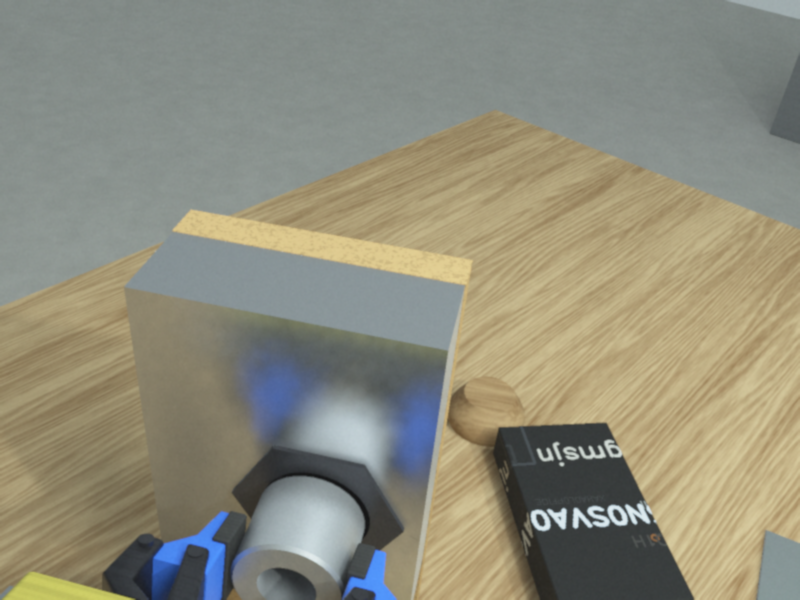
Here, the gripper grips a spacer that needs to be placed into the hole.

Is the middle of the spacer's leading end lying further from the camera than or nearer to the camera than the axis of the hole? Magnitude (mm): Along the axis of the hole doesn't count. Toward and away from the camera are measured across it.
0.7 mm nearer

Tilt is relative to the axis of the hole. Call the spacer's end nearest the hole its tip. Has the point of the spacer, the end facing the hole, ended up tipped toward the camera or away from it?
Away from it

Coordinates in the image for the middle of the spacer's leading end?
[311, 516]

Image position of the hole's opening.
[316, 512]

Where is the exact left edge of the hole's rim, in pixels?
[264, 492]

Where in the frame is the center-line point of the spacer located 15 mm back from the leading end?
[299, 552]

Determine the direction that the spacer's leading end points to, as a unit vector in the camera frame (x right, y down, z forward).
[0.17, -0.51, 0.84]

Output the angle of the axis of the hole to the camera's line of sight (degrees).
53

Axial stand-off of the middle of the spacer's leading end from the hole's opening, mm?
2.9 mm

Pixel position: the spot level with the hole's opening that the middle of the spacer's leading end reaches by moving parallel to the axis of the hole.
[314, 509]
